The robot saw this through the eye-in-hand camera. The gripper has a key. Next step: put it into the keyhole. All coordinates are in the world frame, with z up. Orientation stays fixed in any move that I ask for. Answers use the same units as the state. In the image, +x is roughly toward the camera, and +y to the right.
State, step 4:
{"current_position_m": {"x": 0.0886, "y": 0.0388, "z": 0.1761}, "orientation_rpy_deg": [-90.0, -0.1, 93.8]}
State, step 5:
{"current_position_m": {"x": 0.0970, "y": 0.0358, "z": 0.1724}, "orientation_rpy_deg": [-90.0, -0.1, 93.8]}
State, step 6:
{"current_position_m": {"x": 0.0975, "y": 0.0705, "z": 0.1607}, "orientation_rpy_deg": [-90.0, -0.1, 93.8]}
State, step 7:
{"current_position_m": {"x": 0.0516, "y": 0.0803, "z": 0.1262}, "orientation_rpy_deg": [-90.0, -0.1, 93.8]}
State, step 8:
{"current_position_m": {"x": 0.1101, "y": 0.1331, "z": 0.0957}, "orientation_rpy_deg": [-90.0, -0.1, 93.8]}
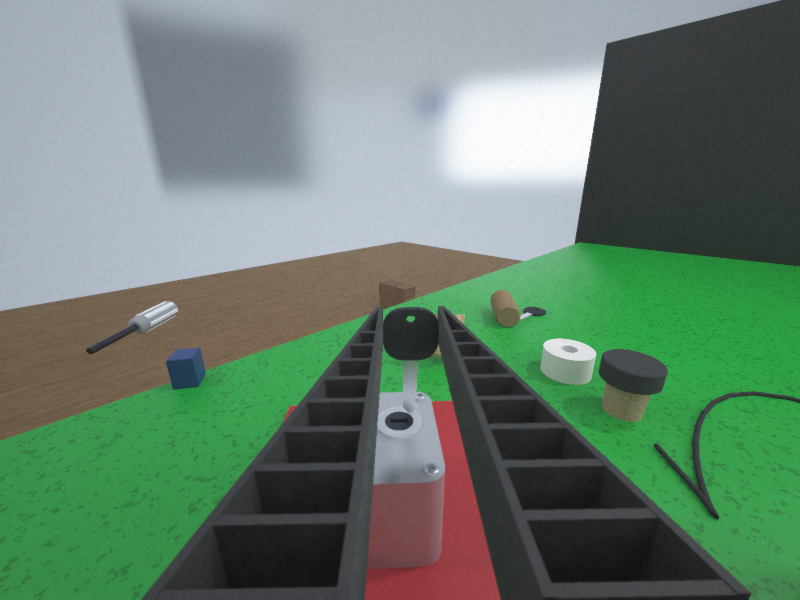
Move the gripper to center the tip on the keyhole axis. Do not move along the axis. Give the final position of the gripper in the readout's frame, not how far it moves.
{"x": 0.1157, "y": 0.1279, "z": 0.0957}
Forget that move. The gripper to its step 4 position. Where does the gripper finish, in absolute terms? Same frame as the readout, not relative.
{"x": 0.0886, "y": 0.0388, "z": 0.1761}
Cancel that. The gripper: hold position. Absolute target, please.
{"x": 0.1101, "y": 0.1331, "z": 0.0957}
